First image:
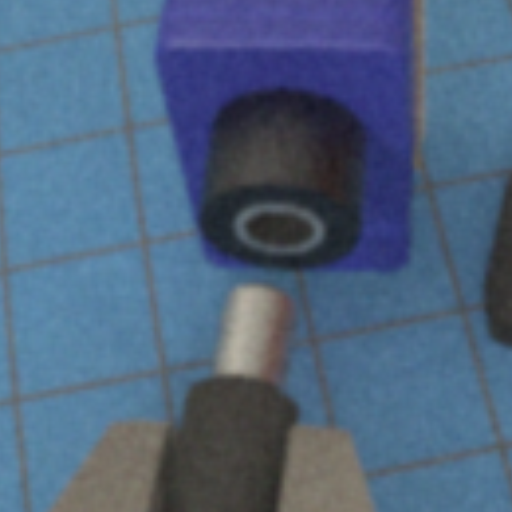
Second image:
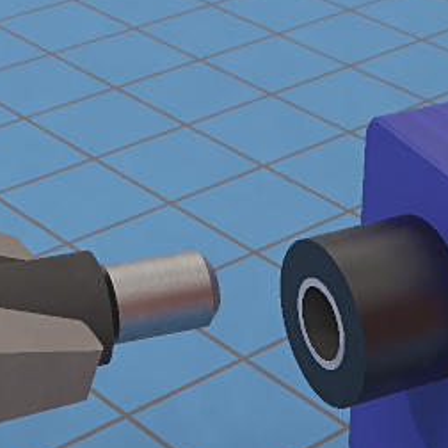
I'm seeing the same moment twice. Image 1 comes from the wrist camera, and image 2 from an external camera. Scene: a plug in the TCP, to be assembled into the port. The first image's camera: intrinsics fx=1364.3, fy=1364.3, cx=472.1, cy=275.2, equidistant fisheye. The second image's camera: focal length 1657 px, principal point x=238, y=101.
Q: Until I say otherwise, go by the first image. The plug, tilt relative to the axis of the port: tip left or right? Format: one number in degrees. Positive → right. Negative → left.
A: 5.3
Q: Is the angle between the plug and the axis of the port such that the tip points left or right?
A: Right
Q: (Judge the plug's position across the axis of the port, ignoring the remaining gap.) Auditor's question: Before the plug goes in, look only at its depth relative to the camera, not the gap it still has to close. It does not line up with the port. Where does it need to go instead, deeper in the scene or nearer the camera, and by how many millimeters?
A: Deeper in the scene, 10 mm
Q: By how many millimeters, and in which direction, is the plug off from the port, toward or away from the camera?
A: 10 mm toward the camera
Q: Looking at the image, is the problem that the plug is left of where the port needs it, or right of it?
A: It's left of it.
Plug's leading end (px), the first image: x=264, y=296
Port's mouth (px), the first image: x=279, y=229
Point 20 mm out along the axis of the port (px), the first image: x=266, y=367
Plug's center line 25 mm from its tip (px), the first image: x=226, y=492
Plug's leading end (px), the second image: x=210, y=286
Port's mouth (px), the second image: x=320, y=323
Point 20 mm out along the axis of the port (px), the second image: x=174, y=362
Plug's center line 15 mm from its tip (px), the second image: x=87, y=308
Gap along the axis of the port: 15 mm
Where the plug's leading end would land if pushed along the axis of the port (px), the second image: x=325, y=257
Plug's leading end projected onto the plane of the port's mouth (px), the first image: x=275, y=188
